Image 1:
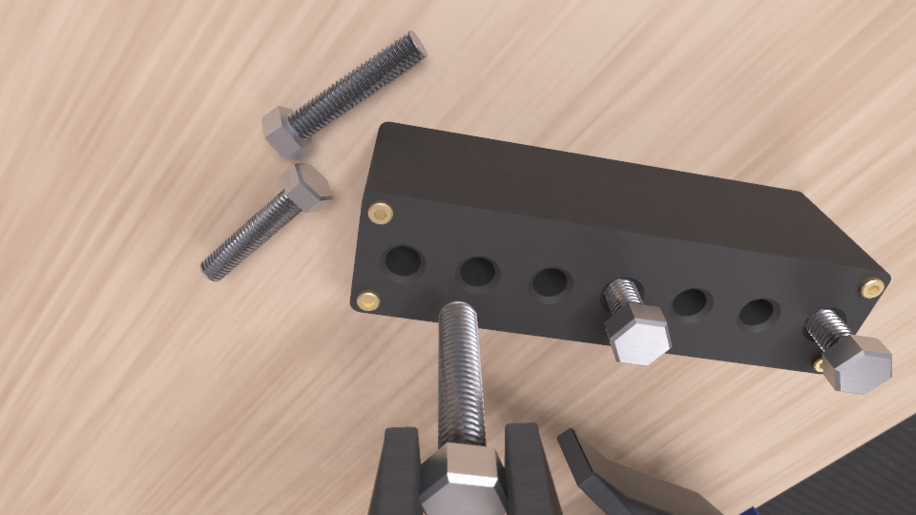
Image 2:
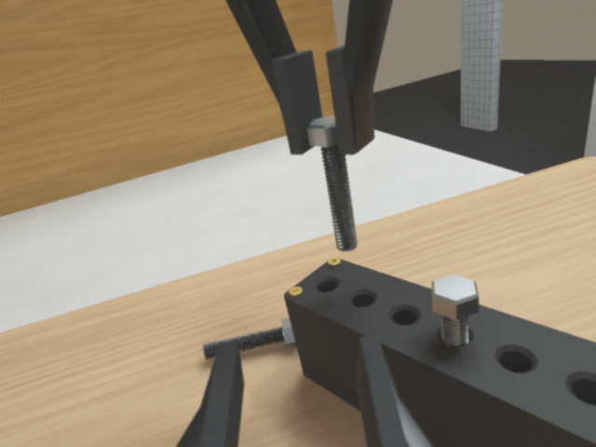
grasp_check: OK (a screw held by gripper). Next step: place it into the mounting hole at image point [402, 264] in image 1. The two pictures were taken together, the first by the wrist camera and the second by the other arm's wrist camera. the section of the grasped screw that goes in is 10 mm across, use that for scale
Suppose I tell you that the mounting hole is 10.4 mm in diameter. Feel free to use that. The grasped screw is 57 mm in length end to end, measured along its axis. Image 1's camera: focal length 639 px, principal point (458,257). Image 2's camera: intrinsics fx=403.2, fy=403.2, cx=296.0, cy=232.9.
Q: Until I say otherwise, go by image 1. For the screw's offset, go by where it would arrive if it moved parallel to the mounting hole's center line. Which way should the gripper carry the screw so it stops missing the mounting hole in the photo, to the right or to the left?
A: It should carry it to the left.
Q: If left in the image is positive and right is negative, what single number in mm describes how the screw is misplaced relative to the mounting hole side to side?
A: -15.3 mm
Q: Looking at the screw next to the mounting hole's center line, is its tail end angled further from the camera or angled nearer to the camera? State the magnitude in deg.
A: 0°
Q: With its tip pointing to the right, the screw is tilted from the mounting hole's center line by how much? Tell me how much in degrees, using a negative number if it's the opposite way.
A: 0
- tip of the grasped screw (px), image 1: (457,315)
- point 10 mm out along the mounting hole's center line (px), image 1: (400,283)
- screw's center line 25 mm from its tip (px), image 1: (460,383)
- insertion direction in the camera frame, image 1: [-0.02, -0.53, 0.85]
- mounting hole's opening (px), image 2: (326,284)
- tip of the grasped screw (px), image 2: (347,246)
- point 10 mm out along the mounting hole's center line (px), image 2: (323,267)
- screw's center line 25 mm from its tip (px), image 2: (339,196)
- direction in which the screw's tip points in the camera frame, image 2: [0.19, 0.87, 0.46]
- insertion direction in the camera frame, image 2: [0.19, 0.87, 0.46]
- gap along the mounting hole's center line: 24.6 mm
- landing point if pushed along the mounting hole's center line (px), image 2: (353,290)
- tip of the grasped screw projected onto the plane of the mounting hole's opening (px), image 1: (455,264)
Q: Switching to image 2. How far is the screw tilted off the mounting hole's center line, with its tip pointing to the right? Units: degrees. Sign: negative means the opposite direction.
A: 0
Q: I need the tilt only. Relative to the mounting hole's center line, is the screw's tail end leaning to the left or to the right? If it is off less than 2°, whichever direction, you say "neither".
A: neither
